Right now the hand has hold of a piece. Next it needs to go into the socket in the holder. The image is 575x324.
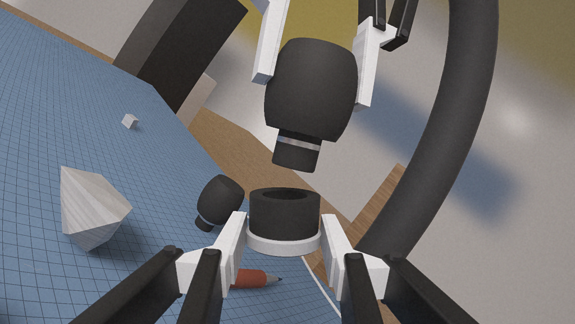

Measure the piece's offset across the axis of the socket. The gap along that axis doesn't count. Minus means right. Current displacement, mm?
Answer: -2.9 mm
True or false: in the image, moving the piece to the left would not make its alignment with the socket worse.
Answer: True
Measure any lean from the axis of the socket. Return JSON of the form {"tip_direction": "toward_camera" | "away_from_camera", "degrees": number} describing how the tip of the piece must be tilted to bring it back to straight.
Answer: {"tip_direction": "away_from_camera", "degrees": 2.4}
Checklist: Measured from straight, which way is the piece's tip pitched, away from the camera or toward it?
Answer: The tip is pitched 2.4° toward the camera.
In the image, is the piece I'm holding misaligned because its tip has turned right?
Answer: No
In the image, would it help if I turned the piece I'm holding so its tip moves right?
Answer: Yes
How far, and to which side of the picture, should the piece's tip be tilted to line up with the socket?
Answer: 11.5° to the right
